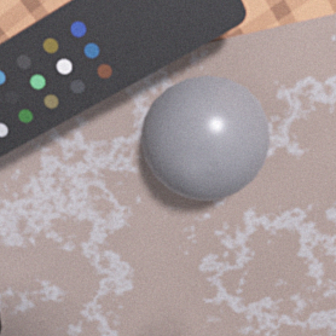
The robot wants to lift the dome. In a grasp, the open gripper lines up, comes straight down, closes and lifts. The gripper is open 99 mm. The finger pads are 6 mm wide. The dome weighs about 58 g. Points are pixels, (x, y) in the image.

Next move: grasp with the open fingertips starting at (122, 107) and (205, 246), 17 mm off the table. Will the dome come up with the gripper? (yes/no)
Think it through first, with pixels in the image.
Way in: clear.
The fingers overlap it by 8 mm from their tips.
They only catch its edge, so the first finger pushes it aside.
Answer: no
